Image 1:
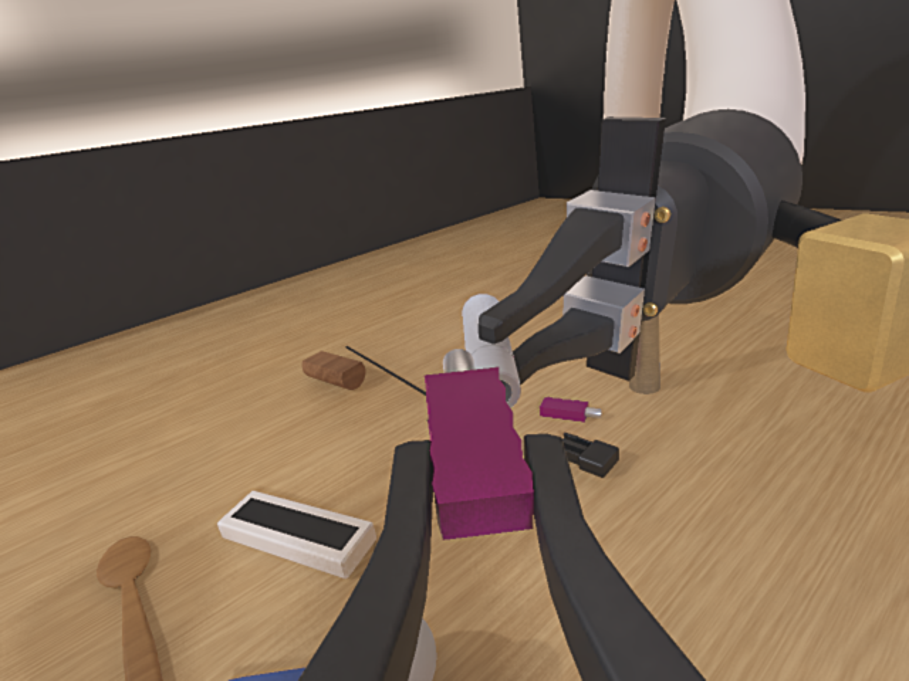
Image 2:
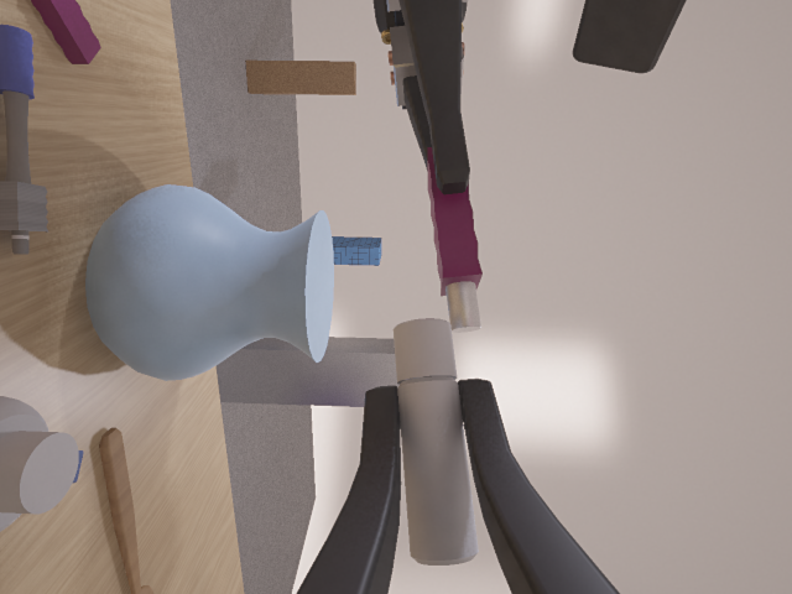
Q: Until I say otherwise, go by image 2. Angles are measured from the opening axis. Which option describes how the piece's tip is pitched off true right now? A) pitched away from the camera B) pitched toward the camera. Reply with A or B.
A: A
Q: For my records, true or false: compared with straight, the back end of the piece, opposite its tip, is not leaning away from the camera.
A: True
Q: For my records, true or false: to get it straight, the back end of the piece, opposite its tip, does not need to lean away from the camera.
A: False
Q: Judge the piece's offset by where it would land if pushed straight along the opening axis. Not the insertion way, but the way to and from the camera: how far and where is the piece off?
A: 8.4 mm too far from the camera
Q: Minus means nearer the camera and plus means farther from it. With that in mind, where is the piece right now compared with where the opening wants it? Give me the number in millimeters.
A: +8.4 mm
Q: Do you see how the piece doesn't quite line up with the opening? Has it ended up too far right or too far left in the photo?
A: It's ended up too far right.
